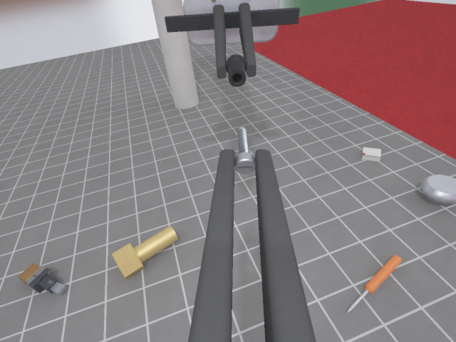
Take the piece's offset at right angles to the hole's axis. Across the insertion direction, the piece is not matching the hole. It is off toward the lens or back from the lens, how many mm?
Back from the lens, 2 mm.

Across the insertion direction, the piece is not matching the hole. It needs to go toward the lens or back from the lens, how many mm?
Toward the lens, 2 mm.
